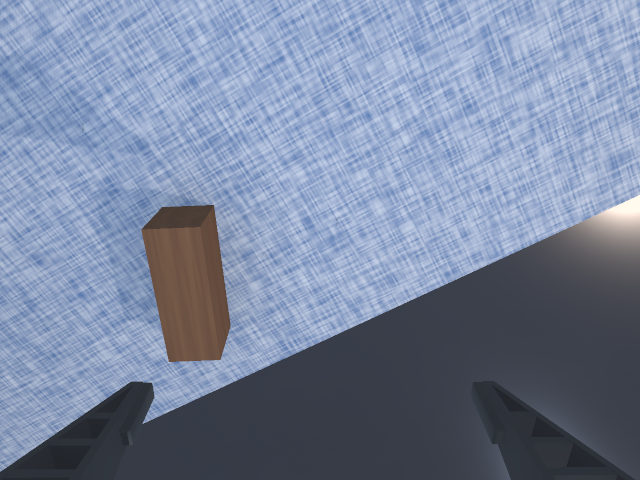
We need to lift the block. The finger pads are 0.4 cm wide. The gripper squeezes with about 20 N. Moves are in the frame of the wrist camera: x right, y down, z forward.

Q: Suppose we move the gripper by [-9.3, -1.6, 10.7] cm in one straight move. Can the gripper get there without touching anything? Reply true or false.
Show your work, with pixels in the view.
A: Path of the gripper's tip: [313, 388] to [116, 280]
Height above the table: 10.5 cm to -0.1 cm
After 12.2 cm, a finger hits the block at [211, 306].
Answer: false

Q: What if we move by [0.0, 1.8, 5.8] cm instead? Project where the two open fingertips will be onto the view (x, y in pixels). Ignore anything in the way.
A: [213, 385] and [417, 384]

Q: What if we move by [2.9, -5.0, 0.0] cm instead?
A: [280, 172] and [595, 174]

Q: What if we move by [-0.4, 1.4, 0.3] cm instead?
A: [144, 441] and [451, 440]
